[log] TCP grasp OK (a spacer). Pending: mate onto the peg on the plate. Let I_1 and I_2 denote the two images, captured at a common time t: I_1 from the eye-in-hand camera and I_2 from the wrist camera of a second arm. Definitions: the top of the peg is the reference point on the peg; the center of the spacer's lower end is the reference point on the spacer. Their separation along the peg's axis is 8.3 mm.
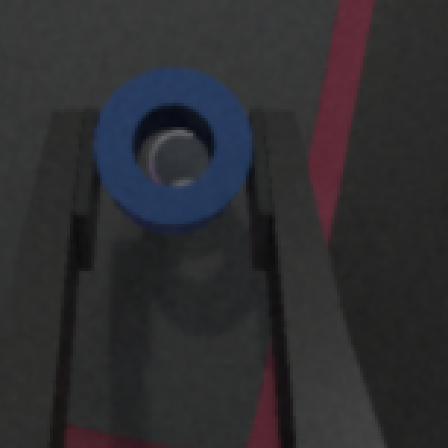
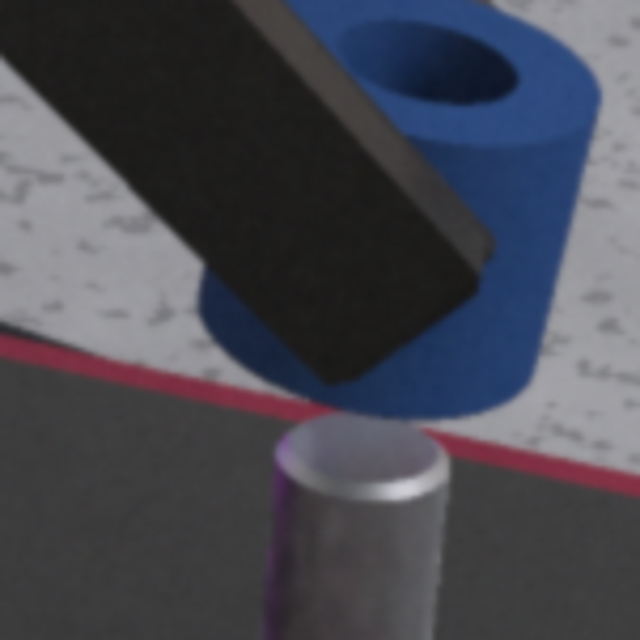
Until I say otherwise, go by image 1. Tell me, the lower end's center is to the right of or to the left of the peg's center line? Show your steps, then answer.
Lower end at (173, 165), peg at (182, 162)
Gap along the axis ≈ 8.3 mm
Pushed straight on, it lands at (173, 166)
Its miss has a component of 8.3 px to the left
Scale that way ≈ 5.37 px/mm
Offset = 8.3 / 5.37 = 1.5 mm
Answer: left
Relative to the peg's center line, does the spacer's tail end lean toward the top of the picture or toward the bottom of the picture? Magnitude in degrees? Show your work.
Lower end at (173, 165)
20 mm back along its center line: (173, 146)
If it were straight, that would be at (171, 161)
The difference has a component of 14.8 px toward the top of the picture
At about 6.42 px/mm, that's 14.8 / 6.42 = 2.3 mm
Its tail end leans asin(2.3 / 20) = 7° that way, so its lower end points toward the bottom of the picture
Answer: 7° up
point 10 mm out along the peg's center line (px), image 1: (181, 160)
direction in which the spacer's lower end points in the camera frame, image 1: [0.00, 0.14, 0.99]
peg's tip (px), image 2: (364, 447)
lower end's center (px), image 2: (366, 333)
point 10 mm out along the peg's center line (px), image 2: (376, 322)
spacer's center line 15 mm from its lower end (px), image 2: (408, 147)
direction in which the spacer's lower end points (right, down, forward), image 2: [-0.20, 0.89, 0.41]
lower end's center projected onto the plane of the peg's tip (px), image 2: (356, 436)
